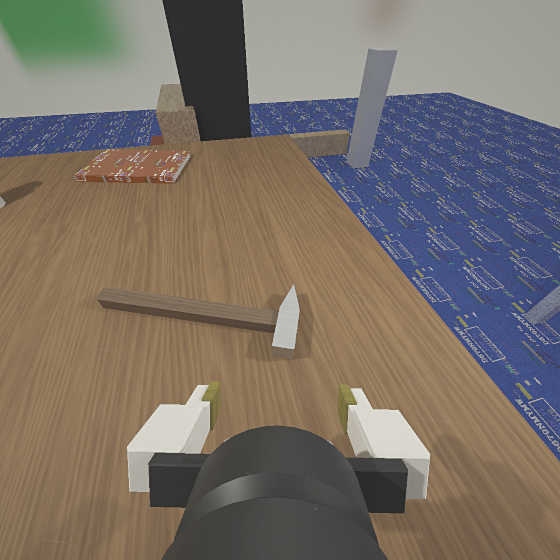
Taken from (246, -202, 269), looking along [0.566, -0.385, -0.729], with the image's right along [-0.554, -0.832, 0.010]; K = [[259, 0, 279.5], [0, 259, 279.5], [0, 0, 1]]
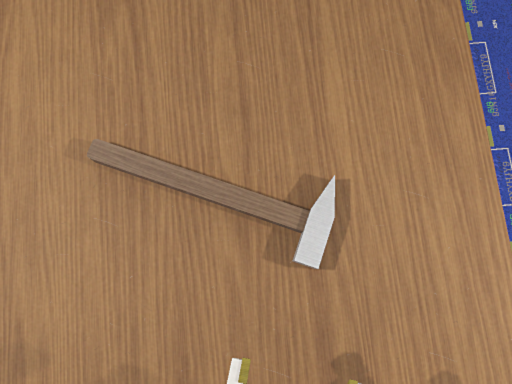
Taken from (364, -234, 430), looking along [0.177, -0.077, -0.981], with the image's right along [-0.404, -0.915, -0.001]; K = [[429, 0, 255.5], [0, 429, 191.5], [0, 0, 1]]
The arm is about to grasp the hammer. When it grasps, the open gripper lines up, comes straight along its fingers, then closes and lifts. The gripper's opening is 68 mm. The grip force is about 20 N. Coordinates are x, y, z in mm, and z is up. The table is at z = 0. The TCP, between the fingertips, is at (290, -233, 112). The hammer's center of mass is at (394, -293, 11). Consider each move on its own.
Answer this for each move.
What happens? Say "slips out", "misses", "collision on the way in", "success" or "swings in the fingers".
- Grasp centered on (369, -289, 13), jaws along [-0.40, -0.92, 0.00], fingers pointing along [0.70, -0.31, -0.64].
success
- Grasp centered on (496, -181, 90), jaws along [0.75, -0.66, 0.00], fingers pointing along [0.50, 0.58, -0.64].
misses
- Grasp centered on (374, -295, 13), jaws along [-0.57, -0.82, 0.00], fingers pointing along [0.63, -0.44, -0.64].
success
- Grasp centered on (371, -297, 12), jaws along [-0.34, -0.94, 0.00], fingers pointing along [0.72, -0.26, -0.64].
success
